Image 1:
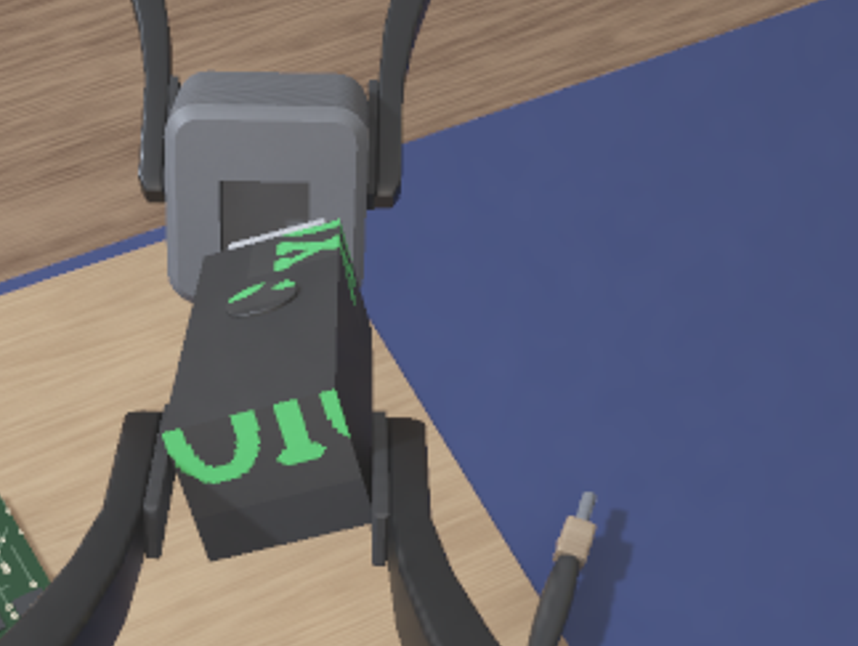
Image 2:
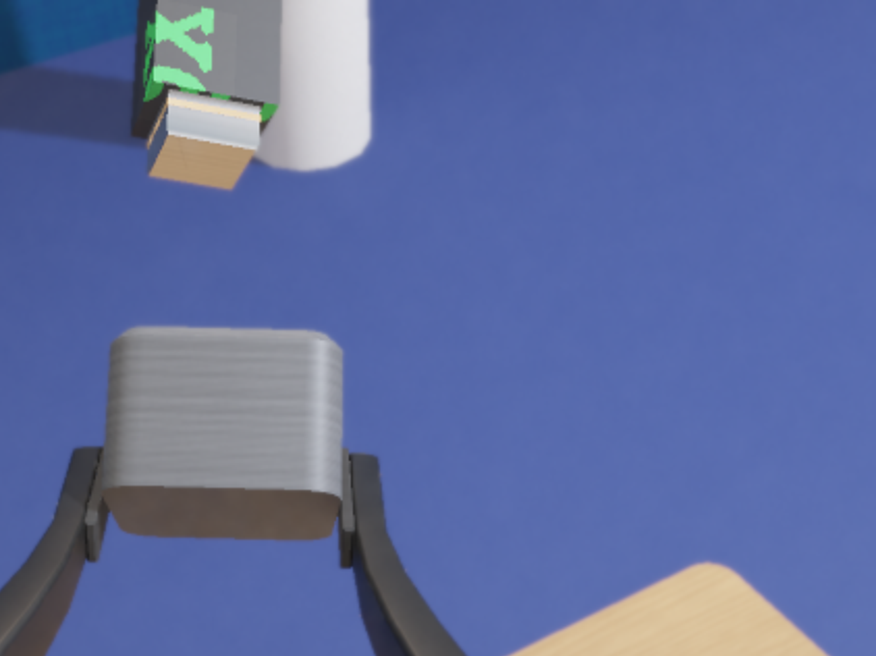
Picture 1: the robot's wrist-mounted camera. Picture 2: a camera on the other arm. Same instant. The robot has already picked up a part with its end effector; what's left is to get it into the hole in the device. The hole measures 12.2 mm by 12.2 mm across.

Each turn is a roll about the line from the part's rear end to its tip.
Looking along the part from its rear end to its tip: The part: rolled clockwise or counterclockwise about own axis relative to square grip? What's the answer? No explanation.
Counterclockwise
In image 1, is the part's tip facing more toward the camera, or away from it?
Away
